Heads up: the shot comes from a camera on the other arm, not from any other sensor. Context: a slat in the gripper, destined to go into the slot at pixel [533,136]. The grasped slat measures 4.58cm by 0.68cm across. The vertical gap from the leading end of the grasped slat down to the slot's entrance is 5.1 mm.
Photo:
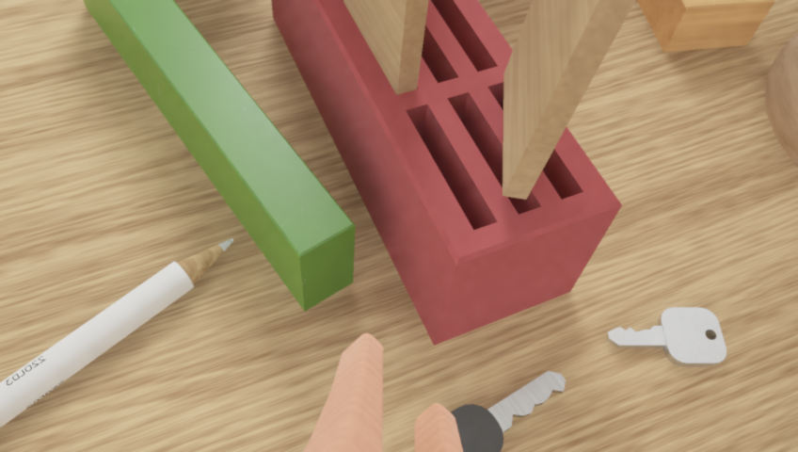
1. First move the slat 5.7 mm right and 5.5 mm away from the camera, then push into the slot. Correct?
No. Tilt the slat's tail end 4° left, pivoting on its tip. Twist it 28° counterclockwise, as seen from its tail end. Then make that move, and slide it straight in.
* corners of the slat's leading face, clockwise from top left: [503, 73], [524, 77], [526, 199], [502, 196]
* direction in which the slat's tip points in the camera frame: [-0.14, 0.50, 0.85]
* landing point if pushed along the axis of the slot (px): [510, 144]
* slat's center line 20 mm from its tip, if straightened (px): [529, 86]
